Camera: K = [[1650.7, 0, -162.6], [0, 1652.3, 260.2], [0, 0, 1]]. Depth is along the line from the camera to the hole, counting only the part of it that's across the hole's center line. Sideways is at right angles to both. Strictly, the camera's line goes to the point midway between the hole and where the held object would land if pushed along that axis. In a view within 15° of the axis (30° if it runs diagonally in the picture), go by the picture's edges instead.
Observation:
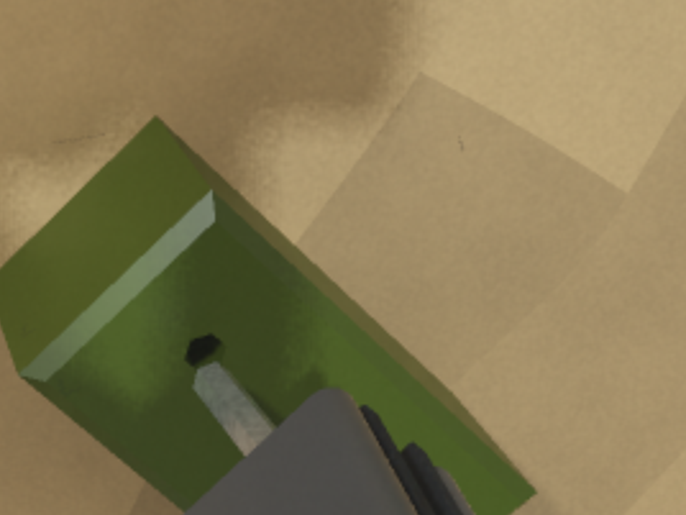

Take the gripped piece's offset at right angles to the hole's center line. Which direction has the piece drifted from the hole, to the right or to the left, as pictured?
It has drifted to the left.

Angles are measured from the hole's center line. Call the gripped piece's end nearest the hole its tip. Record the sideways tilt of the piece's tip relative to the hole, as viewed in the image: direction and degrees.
Left, 5°

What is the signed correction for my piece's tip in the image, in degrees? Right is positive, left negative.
5°

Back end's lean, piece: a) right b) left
a
